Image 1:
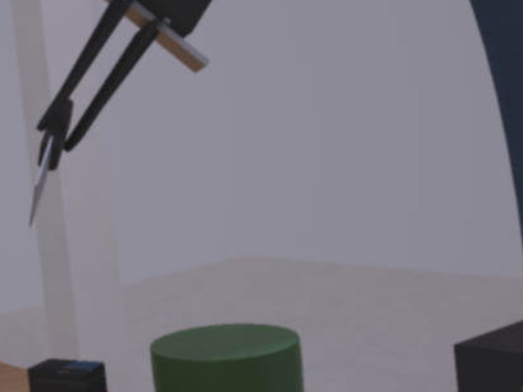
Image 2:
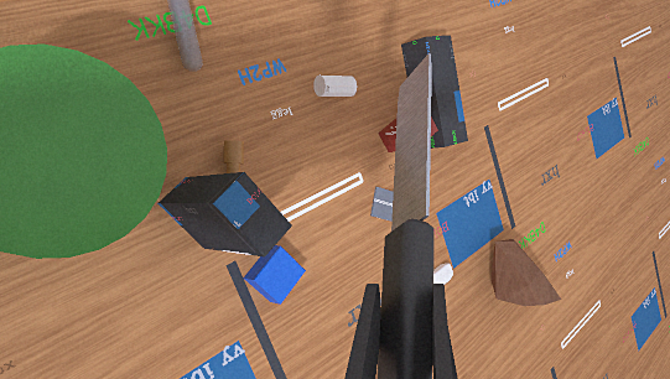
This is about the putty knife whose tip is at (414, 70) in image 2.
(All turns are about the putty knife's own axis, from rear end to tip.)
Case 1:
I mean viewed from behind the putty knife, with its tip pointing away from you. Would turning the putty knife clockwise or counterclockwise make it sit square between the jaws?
counterclockwise
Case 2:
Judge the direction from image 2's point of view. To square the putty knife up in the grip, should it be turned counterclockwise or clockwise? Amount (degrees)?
counterclockwise, 30°
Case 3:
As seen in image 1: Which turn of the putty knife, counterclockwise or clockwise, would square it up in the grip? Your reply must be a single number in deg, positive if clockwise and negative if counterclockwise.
30
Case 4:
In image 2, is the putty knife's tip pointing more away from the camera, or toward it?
away
